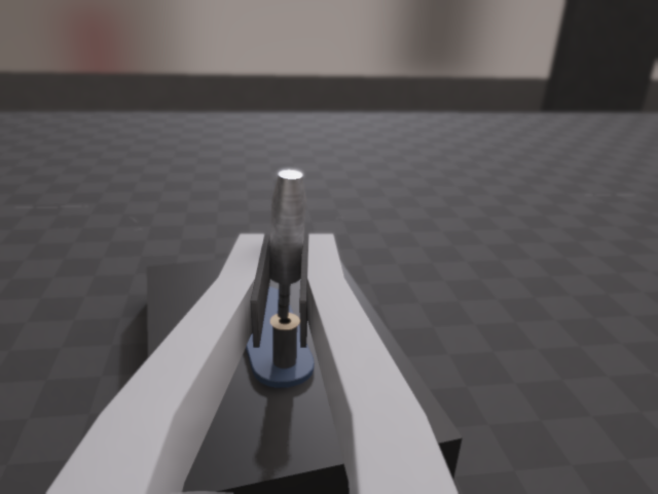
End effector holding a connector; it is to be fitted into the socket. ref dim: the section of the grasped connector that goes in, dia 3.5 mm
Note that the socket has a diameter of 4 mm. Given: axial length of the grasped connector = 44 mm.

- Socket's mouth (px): (284, 321)
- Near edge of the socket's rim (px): (284, 324)
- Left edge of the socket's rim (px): (278, 321)
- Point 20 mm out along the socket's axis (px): (285, 262)
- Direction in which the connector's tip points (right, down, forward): [-0.07, 0.88, 0.46]
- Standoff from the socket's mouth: 2.2 mm
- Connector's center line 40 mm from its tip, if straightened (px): (283, 189)
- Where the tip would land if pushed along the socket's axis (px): (282, 322)
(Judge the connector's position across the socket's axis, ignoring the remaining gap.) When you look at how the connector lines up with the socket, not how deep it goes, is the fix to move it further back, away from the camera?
Yes
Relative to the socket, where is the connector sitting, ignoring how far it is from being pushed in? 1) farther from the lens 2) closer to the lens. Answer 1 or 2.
2
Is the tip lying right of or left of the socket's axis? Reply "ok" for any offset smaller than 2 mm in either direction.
ok
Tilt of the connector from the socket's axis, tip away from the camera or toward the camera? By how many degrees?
Away, 1°
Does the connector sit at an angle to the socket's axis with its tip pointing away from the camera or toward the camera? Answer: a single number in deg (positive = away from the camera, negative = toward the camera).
1
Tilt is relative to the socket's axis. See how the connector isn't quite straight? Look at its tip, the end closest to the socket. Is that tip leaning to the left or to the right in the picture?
Left
